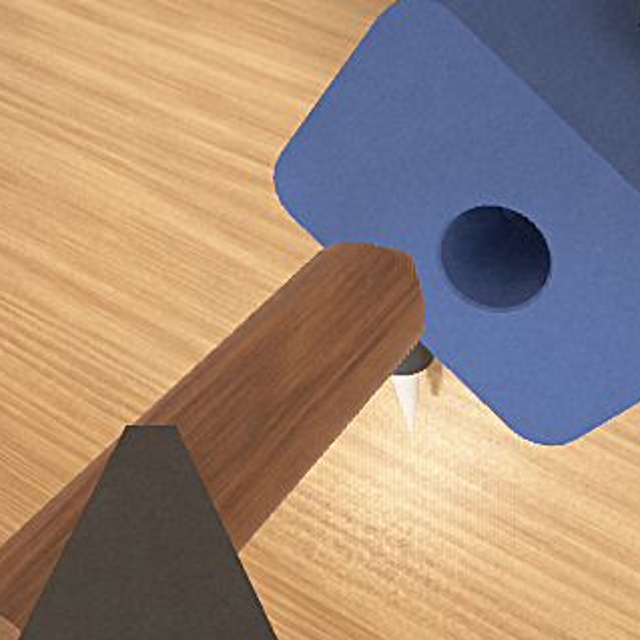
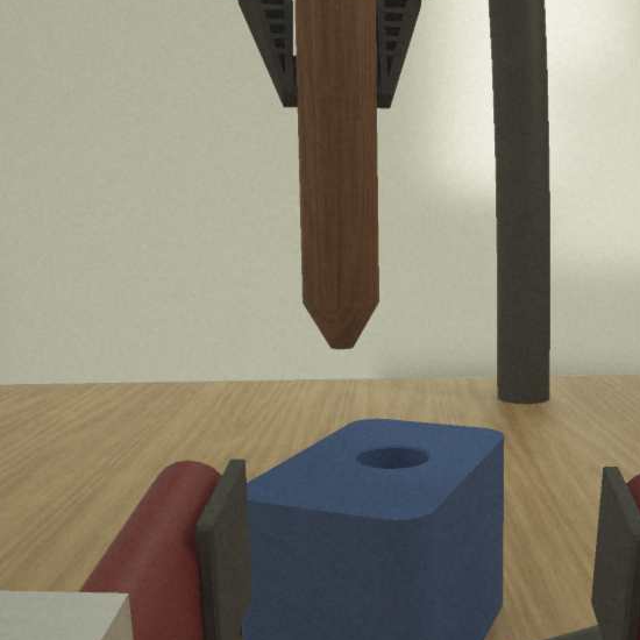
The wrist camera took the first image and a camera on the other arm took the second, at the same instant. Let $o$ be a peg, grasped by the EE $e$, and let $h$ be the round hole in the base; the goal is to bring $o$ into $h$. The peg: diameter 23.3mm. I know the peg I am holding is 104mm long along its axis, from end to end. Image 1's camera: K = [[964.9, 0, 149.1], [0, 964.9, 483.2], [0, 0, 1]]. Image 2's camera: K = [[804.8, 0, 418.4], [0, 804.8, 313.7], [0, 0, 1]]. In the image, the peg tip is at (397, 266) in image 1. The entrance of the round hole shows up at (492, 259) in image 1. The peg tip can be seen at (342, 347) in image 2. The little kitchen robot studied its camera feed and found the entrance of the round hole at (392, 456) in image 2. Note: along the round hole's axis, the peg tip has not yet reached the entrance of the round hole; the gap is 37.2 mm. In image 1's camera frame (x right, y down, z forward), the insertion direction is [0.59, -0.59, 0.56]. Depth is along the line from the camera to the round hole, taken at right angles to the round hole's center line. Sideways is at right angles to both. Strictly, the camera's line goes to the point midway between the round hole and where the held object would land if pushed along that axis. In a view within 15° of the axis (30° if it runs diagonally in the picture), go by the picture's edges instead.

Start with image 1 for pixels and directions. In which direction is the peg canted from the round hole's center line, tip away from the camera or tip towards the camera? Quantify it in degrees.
0.0°

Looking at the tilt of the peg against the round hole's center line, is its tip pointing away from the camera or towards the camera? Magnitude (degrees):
0.0°

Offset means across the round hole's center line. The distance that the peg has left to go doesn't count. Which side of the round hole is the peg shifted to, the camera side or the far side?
The camera side, 12 mm.
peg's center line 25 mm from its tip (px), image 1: (330, 336)
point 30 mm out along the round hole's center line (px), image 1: (431, 331)
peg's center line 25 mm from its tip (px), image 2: (340, 265)
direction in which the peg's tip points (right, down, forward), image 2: [0.01, 0.99, 0.13]
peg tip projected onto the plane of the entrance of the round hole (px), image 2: (344, 465)
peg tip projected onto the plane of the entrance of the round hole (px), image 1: (479, 181)
